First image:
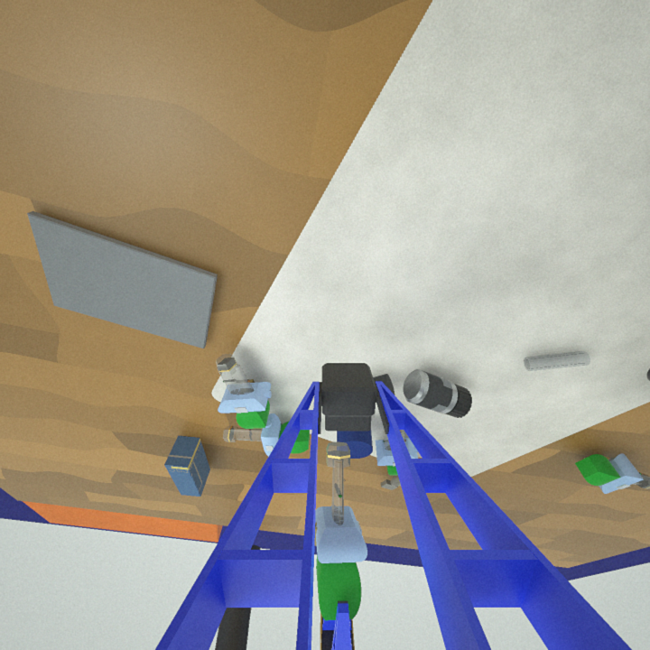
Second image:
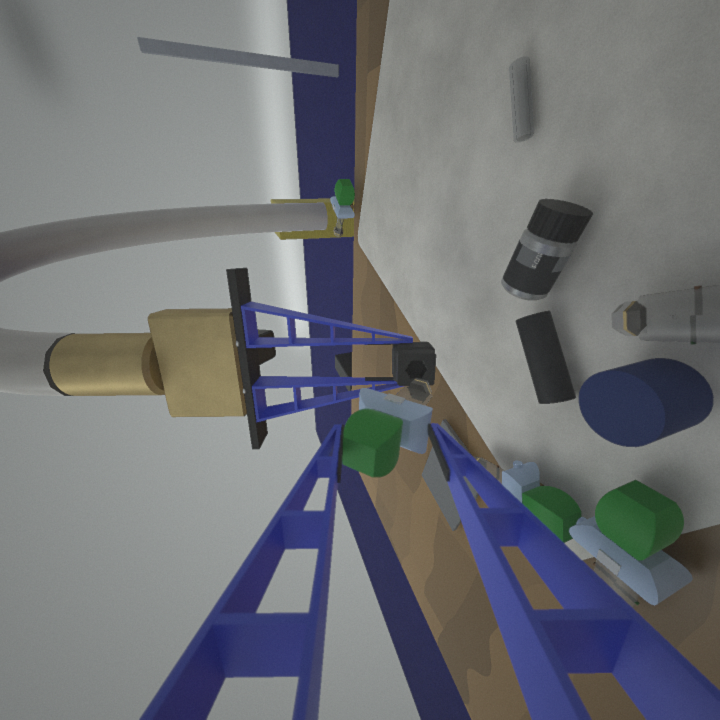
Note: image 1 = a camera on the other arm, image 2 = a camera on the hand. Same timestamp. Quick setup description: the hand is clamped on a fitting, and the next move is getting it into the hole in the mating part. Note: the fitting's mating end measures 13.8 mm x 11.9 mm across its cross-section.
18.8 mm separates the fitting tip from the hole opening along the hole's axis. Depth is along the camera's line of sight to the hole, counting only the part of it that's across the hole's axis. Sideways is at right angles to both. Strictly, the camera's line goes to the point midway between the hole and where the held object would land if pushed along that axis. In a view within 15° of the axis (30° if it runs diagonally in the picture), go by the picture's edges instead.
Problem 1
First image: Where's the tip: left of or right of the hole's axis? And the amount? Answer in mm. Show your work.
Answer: Tip at [338, 444], hole at [346, 415]
Gap along the axis ≈ 18.8 mm
Pushed straight in, it lands at [338, 414]
Its miss has a component of 7.6 px left
Scale that way ≈ 1.92 px/mm
Offset = 7.6 / 1.92 = 4.0 mm
=> Left, 4.0 mm

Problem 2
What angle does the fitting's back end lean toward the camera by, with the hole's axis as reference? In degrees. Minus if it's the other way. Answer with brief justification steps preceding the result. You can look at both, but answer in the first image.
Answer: Tip at [338, 444]
50 mm back along its center line: [337, 548]
If it were straight, that would be at [336, 511]
The difference has a component of 45.4 px toward the camera
At about 1.81 px/mm, that's 45.4 / 1.81 = 25.1 mm
Its back end leans asin(25.1 / 50) = 30° that way, so its tip points away from the camera
=> +30

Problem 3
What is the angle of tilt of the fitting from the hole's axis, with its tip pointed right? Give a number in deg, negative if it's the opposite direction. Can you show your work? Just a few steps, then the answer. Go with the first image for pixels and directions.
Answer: Tip at [338, 444]
50 mm back along its center line: [337, 548]
If it were straight, that would be at [336, 511]
The difference has a component of 2.0 px right
At about 1.81 px/mm, that's 2.0 / 1.81 = 1.1 mm
Its back end leans asin(1.1 / 50) = 1° that way, so its tip points left
=> -1

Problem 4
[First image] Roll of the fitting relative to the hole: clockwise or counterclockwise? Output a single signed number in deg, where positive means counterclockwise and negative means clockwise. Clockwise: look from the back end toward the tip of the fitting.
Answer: -4
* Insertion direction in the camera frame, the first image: [0.00, -0.95, -0.33]
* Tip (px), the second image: [422, 387]
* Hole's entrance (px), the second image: [416, 369]
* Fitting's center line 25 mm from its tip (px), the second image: [406, 404]
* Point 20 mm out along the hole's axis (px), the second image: [422, 381]
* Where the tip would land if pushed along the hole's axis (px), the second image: [416, 375]
